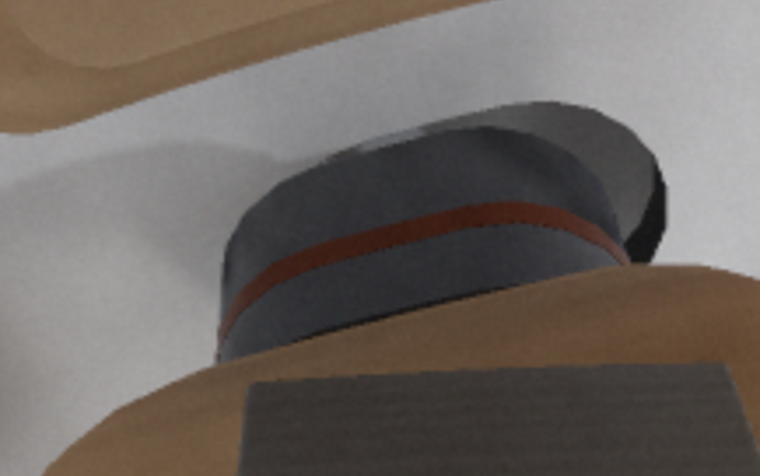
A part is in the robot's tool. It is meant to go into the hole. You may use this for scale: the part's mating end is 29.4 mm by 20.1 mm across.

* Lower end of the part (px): [417, 250]
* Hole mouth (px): [470, 235]
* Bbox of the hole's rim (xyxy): [272, 101, 667, 354]
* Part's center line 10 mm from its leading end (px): [428, 334]
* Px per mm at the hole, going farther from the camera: 10.8
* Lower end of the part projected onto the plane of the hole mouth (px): [417, 249]
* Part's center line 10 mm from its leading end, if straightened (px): [428, 334]

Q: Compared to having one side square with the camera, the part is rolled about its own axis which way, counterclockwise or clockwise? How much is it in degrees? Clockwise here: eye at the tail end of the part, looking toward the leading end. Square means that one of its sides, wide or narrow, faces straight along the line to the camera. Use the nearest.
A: 9° counterclockwise

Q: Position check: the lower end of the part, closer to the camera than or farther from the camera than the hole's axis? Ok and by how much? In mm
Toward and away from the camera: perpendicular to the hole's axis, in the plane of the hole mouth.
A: 0.5 mm farther

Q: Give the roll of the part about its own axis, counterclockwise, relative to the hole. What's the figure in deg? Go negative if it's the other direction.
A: 0

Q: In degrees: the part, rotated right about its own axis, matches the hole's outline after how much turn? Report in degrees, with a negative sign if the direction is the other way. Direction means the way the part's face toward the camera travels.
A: 0
